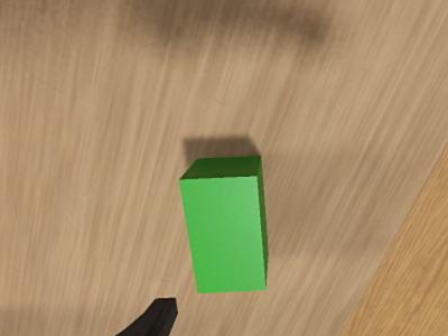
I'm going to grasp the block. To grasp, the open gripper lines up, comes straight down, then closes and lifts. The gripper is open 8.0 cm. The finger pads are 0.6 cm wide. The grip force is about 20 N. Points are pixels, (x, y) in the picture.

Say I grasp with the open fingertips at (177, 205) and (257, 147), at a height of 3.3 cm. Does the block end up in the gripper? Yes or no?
No
